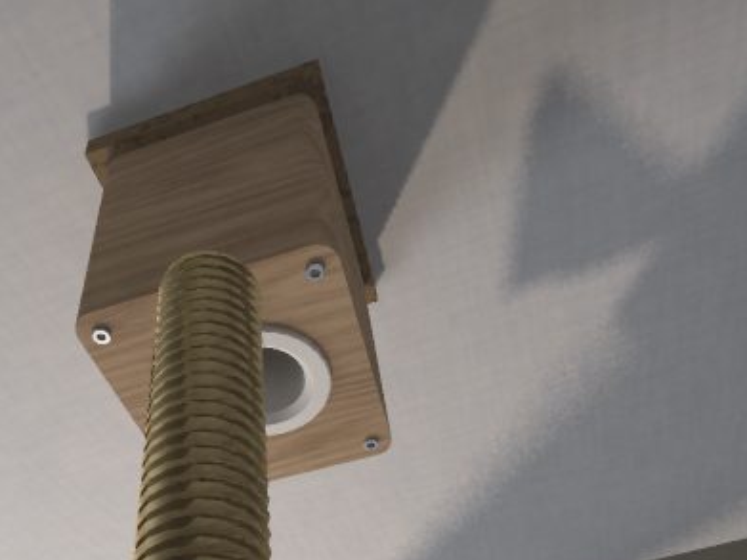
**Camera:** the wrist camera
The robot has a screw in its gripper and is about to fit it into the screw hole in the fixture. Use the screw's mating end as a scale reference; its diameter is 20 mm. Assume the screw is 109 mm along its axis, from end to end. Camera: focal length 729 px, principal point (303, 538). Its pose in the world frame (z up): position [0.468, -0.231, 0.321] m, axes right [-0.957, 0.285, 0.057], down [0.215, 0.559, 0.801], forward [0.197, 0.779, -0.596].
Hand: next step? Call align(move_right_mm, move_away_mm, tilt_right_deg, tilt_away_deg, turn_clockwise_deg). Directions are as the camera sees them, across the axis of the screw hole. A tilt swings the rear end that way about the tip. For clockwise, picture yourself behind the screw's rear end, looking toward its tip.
align(10.8, 30.1, 0, 0, 0)
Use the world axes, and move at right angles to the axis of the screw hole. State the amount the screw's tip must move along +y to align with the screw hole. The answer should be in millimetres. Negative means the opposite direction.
31.9
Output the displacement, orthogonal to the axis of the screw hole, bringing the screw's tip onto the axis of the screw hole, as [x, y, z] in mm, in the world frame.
[0.3, 31.9, 0.0]
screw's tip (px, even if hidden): (210, 294)
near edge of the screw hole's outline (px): (263, 352)
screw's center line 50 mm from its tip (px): (204, 489)
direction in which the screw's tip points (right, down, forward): [-0.06, -0.80, 0.60]
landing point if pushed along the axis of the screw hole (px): (211, 272)
